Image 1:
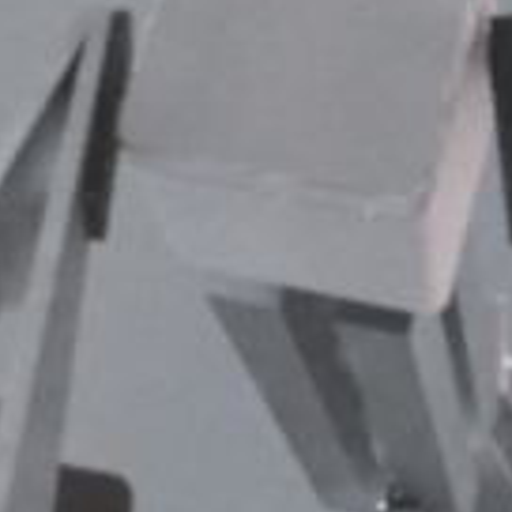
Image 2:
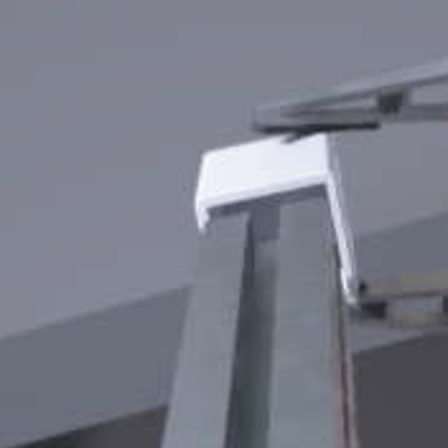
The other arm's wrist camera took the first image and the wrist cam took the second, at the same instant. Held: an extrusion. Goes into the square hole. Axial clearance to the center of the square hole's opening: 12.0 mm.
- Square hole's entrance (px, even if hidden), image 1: (341, 164)
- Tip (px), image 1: (332, 216)
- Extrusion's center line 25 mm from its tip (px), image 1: (362, 304)
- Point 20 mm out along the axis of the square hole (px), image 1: (365, 247)
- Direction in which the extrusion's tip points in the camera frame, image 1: [-0.13, -0.41, -0.90]
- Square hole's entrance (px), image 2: (278, 252)
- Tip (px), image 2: (277, 266)
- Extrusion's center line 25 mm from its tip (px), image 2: (274, 331)
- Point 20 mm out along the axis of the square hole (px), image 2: (277, 299)
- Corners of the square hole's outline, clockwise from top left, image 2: (205, 207), (325, 181), (348, 295), (234, 317)
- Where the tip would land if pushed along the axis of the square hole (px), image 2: (278, 239)
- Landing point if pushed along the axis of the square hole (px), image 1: (316, 164)

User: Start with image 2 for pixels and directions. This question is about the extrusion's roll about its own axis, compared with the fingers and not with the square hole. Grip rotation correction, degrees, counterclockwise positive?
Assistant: -14°

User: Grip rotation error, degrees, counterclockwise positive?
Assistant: +14°

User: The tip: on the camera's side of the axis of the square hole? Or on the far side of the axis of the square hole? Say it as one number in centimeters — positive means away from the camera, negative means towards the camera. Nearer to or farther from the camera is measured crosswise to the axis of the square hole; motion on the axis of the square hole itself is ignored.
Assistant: -0.23

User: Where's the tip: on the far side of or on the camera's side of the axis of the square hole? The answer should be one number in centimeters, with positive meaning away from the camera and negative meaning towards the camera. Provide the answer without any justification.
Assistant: -0.23

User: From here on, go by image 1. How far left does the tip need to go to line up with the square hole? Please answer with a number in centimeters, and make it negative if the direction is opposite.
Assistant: -0.22

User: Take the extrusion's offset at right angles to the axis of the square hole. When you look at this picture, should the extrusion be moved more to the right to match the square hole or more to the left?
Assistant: right
